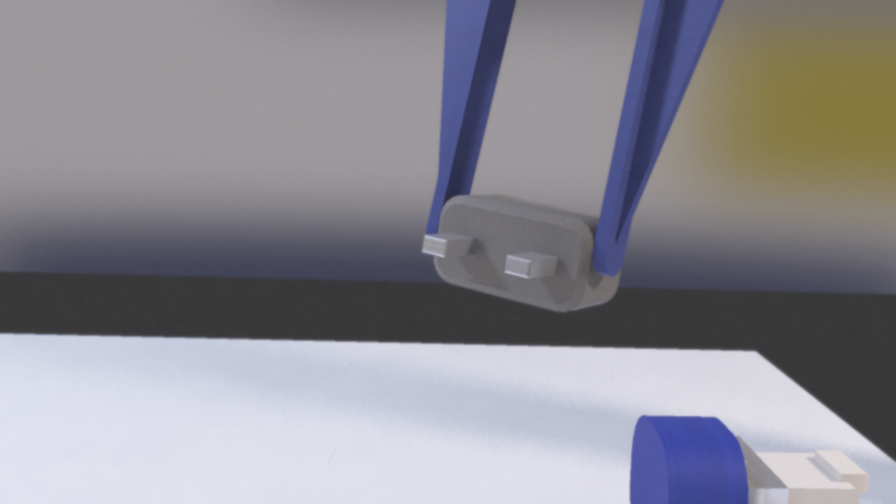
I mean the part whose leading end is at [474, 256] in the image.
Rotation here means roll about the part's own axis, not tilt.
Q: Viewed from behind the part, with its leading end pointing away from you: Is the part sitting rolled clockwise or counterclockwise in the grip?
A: counterclockwise
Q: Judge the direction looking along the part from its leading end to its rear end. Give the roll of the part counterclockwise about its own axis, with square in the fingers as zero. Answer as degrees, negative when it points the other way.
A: -6
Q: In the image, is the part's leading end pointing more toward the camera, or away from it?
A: toward
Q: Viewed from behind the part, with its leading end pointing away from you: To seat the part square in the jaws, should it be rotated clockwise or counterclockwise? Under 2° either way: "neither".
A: clockwise
